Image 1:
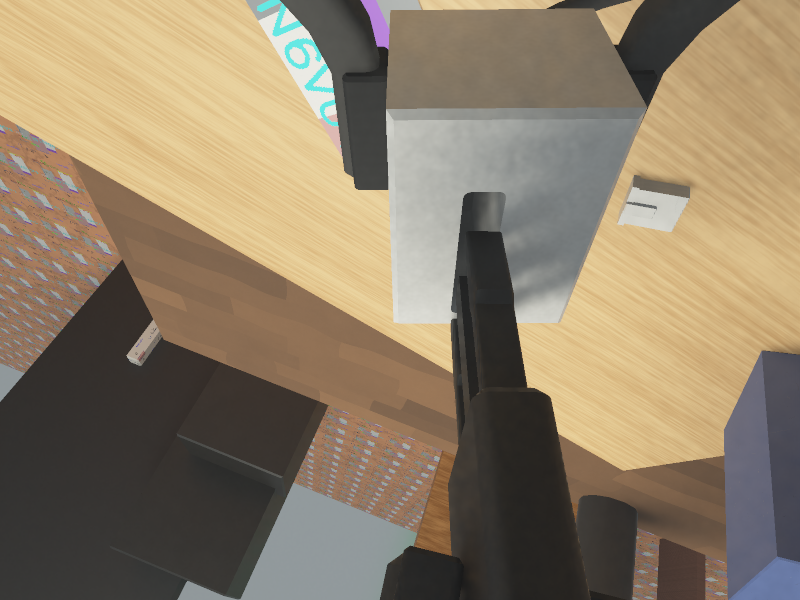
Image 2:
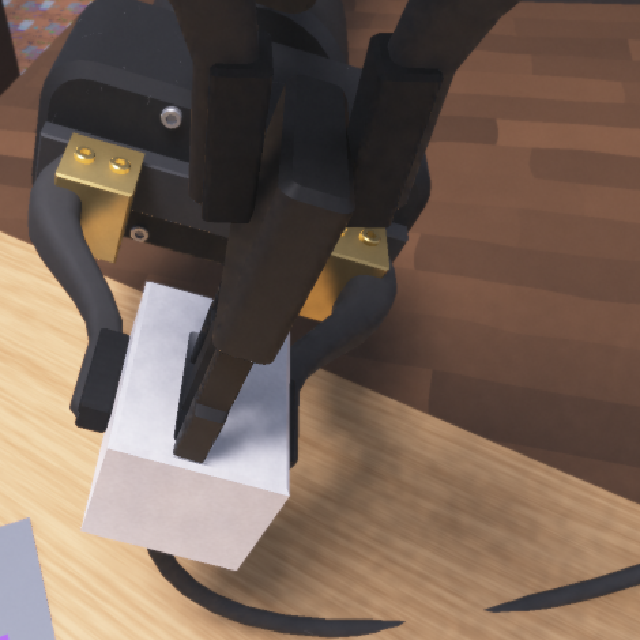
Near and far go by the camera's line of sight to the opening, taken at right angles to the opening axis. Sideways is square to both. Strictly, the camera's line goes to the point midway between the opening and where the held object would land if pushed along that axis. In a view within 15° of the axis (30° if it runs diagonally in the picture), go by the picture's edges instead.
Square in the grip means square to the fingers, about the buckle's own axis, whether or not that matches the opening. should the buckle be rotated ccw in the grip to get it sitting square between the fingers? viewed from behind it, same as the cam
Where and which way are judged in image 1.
yes

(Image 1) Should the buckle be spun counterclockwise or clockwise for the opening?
Counterclockwise

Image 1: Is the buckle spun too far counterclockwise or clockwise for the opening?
Clockwise

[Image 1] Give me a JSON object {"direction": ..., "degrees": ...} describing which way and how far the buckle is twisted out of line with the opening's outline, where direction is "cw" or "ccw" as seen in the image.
{"direction": "cw", "degrees": 1.7}

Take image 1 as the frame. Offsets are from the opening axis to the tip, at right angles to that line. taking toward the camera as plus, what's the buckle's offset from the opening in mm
-4.4 mm

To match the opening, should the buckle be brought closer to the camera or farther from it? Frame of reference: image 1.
Closer

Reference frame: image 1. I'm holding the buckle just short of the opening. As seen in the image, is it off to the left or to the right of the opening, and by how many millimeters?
To the left, 0.6 mm

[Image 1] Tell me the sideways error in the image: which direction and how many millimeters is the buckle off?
Left, 0.6 mm

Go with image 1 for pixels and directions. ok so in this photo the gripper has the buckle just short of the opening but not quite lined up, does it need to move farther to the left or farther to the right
farther to the right
